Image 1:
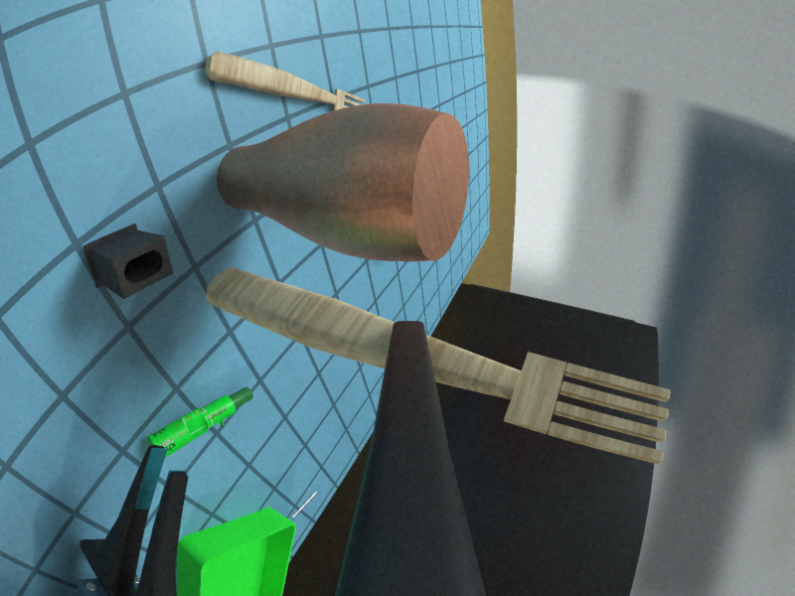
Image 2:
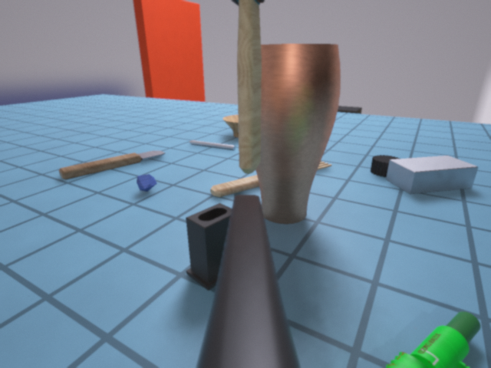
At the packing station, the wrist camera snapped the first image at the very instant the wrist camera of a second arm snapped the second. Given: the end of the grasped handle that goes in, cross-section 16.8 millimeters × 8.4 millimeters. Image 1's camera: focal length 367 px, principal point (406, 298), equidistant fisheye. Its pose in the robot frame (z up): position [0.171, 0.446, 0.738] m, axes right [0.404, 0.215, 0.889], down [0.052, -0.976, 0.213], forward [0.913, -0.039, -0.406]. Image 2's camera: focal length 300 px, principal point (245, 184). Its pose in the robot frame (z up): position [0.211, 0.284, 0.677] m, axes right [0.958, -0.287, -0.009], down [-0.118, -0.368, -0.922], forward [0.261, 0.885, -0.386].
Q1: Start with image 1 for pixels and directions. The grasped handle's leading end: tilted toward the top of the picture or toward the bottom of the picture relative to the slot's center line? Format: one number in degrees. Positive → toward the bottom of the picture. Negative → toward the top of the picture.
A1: -1
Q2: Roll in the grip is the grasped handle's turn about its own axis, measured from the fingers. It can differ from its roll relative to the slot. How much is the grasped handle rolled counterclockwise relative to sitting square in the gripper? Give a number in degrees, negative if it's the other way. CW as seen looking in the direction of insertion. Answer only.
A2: +21
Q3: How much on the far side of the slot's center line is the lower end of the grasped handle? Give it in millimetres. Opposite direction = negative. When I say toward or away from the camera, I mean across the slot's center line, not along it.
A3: +21
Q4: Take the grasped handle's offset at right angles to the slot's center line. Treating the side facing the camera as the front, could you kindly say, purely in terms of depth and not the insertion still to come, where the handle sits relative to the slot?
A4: Behind it
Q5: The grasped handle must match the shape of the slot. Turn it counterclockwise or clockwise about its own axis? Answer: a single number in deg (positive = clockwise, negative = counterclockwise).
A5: +21
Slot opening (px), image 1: (143, 266)
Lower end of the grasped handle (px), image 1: (216, 283)
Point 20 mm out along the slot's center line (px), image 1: (165, 275)
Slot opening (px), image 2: (212, 214)
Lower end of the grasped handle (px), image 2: (250, 170)
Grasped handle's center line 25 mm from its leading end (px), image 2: (249, 125)
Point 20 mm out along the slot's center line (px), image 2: (211, 180)
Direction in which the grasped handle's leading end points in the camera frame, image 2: [0.01, 0.91, 0.41]
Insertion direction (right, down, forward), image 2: [0.01, 0.92, 0.39]
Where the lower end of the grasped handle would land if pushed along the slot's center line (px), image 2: (250, 209)
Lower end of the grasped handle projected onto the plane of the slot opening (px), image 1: (187, 273)
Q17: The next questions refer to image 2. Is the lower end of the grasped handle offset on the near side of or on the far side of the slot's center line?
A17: Far side
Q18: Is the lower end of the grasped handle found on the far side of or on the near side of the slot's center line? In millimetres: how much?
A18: 5 mm to the far side
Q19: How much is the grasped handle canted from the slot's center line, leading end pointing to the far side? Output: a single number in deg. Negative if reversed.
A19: +1
